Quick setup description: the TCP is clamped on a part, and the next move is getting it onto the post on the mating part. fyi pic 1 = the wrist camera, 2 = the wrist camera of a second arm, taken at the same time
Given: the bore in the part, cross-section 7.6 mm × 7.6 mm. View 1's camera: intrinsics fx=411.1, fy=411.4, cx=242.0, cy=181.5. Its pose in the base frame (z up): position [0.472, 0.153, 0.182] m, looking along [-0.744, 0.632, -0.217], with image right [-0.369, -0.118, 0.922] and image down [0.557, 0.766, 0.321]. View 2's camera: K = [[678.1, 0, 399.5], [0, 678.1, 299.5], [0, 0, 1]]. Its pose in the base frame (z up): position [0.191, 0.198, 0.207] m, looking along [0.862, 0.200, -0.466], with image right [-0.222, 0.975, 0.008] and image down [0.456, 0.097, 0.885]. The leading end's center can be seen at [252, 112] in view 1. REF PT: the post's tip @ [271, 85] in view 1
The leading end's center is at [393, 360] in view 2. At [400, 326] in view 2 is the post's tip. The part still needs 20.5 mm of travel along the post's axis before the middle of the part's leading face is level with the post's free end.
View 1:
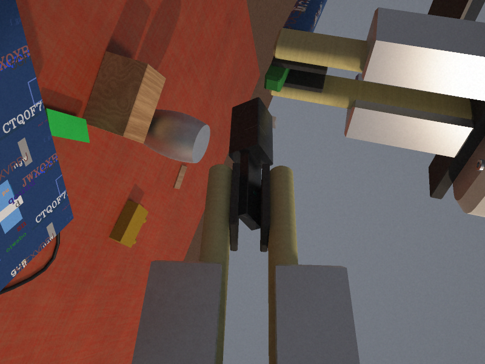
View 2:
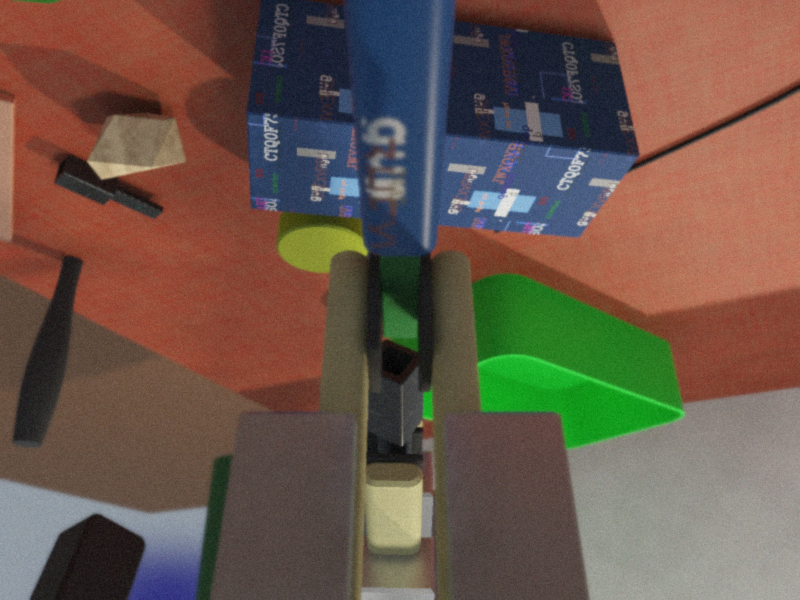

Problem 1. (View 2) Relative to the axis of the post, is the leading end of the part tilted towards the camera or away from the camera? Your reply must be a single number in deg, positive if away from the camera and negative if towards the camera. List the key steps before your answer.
Leading end at [393, 360]
30 mm back along its center line: [394, 436]
If it were straight, that would be at [394, 408]
The difference has a component of 30.4 px towards the camera
At about 3.43 px/mm, that's 30.4 / 3.43 = 8.9 mm
Its back end leans asin(8.9 / 30) = 17° that way, so its leading end points away from the camera
Answer: 17
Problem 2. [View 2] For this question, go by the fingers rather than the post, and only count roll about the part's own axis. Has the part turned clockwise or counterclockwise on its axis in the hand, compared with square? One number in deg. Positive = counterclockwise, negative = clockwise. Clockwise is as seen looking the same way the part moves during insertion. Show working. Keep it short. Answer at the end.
Across its leading end, its midline runs from [372, 351] to [414, 369]
Square in the fingers, that would run from [369, 360] to [417, 361]
So it's rolled about 29° counterclockwise
Answer: 29
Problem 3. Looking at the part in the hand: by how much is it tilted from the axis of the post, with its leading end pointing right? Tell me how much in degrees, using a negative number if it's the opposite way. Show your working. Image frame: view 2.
Leading end at [393, 360]
30 mm back along its center line: [394, 436]
If it were straight, that would be at [394, 408]
The difference has a component of 0.2 px right
At about 3.61 px/mm, that's 0.2 / 3.61 = 0.1 mm
Its back end leans asin(0.1 / 30) = 0° that way
Answer: 0
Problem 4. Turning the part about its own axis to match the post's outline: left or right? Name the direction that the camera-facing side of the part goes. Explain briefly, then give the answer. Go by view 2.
Across its leading end, its midline runs from [372, 351] to [414, 369]
Matched to the post, that would run from [369, 360] to [417, 360]
So it's rolled about 30° left
Answer: right
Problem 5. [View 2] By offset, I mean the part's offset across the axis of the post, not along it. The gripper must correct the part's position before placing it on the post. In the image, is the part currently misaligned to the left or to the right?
To the left
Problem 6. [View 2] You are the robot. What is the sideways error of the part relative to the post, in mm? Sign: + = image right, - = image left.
-1.6 mm
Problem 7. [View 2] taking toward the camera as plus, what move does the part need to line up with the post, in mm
+1.8 mm
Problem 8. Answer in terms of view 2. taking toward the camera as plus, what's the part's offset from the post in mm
-1.8 mm
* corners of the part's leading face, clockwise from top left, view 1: [231, 107], [259, 95], [273, 117], [246, 127]
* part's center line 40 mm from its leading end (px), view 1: [250, 197]
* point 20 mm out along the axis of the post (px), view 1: [257, 116]
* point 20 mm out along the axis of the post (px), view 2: [400, 366]
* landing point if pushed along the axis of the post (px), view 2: [392, 318]
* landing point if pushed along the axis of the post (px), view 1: [268, 80]
